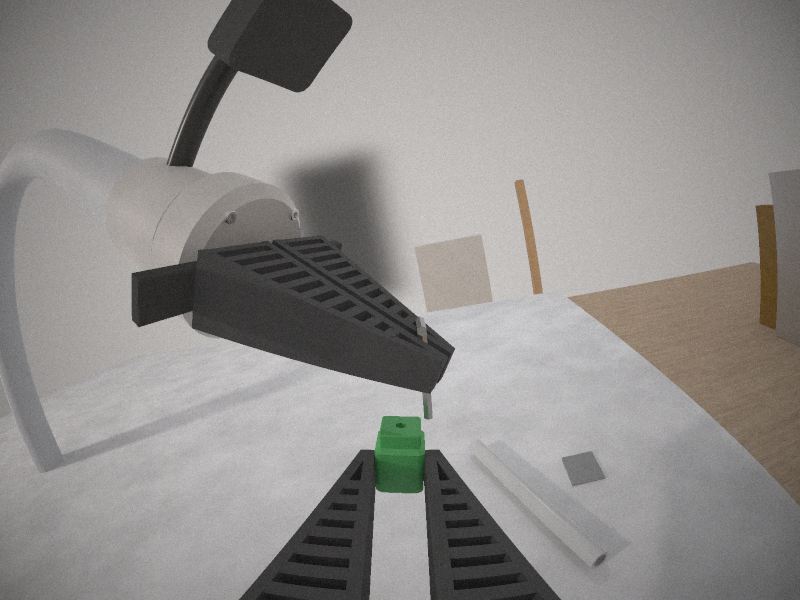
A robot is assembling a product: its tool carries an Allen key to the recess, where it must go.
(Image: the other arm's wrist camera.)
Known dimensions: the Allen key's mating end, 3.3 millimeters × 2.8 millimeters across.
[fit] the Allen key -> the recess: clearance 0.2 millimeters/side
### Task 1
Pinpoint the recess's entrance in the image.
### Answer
(400, 425)
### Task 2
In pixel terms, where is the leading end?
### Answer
(428, 417)
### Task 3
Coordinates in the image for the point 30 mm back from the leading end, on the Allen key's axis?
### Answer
(421, 332)
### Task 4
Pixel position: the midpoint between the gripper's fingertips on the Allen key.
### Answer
(443, 370)
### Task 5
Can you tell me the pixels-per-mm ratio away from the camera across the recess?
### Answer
1.5
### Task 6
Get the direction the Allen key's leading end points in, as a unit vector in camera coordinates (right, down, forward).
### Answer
[0.09, 0.98, 0.19]
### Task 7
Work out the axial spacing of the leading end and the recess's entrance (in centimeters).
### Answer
0.20 cm
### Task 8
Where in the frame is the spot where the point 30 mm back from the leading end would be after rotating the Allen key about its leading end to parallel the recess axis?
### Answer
(431, 331)
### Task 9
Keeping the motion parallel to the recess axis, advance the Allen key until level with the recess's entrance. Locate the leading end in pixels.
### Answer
(428, 422)
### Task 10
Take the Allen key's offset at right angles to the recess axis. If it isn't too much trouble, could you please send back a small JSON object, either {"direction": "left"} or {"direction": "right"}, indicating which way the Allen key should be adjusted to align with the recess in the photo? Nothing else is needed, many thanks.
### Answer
{"direction": "left"}
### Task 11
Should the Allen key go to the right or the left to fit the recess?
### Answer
It should go to the left.
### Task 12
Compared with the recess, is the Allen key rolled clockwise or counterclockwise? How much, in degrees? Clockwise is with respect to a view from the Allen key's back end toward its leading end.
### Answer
Hard to tell from this view: probably between 35 degrees clockwise and 13 degrees counterclockwise. I'd look again from closer, or from another side.
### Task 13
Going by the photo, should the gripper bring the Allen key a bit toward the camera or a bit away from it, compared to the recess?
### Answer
A bit toward the camera, 2.1 mm.
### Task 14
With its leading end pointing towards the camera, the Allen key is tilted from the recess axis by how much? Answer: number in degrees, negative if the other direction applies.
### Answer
-2
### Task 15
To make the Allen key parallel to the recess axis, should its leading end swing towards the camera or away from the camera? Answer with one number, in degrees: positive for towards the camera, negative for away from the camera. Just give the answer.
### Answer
2
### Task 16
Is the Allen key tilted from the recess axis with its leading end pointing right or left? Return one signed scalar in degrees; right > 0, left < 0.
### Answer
6
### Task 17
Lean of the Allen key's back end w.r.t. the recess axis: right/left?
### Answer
left
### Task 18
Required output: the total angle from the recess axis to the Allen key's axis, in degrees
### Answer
6 degrees
